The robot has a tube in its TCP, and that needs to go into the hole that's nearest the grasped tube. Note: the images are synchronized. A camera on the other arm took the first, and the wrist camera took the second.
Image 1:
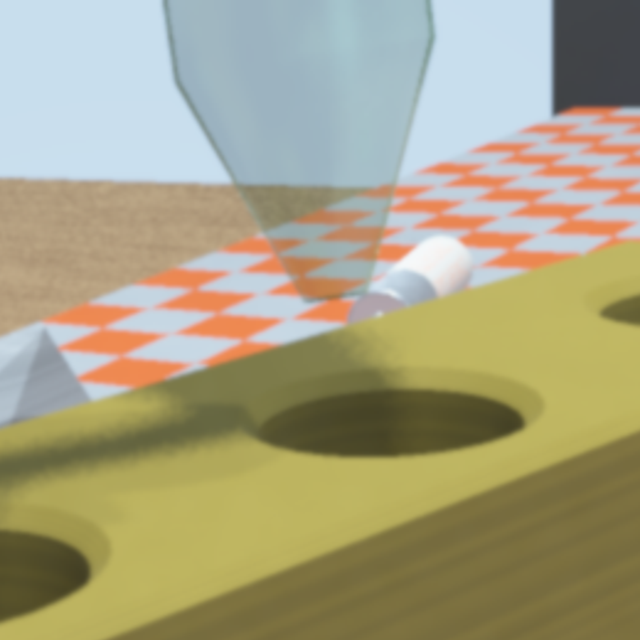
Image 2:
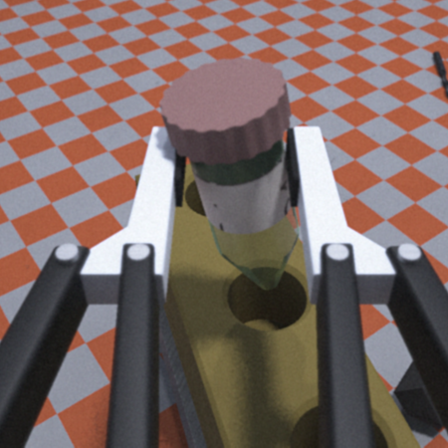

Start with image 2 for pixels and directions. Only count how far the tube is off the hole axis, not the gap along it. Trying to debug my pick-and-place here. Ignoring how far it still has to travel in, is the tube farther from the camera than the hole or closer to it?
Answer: Closer
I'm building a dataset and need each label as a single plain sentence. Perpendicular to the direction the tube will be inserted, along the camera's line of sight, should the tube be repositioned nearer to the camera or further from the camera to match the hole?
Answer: It should be repositioned further from the camera.
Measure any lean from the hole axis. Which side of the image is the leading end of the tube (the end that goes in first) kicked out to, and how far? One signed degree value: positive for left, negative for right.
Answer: -11°
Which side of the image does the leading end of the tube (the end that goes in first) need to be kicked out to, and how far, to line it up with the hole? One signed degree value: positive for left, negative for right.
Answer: 11°
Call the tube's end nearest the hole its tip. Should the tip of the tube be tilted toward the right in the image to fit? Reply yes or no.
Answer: no
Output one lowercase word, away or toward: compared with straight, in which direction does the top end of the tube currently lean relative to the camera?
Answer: toward
